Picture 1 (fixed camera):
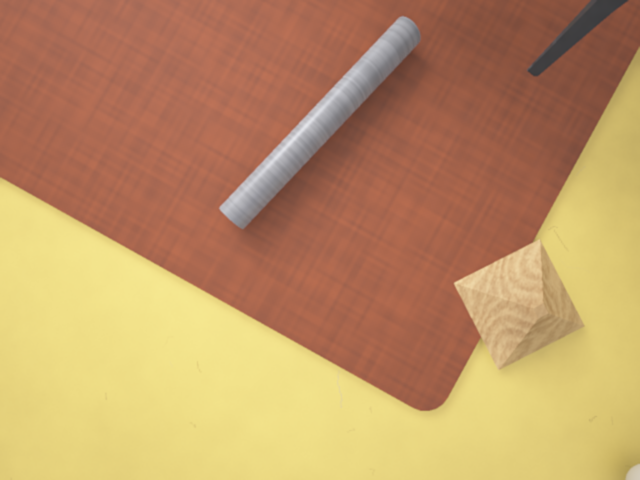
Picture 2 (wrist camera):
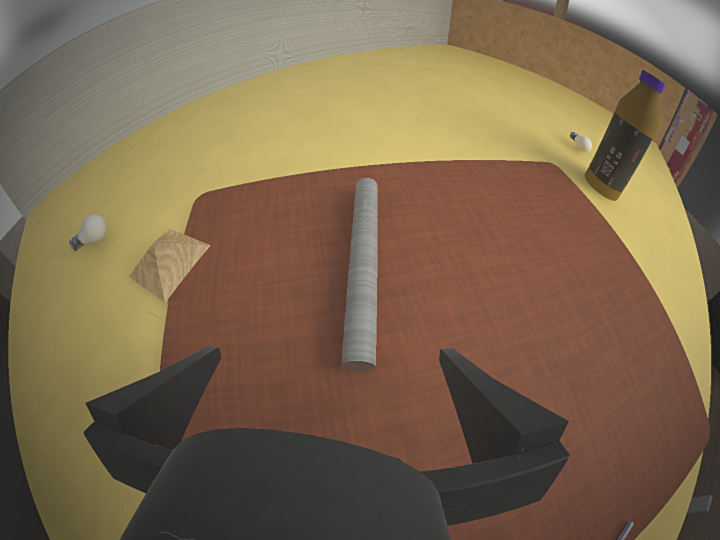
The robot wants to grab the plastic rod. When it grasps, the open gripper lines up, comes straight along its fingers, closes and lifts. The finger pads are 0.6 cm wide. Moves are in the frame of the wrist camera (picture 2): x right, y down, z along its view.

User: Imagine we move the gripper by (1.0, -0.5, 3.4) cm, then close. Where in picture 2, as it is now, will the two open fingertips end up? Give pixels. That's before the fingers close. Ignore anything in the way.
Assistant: (266, 326) and (440, 325)

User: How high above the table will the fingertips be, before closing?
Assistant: 1.0 cm

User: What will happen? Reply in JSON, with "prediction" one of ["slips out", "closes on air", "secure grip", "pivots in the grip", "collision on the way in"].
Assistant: {"prediction": "secure grip"}
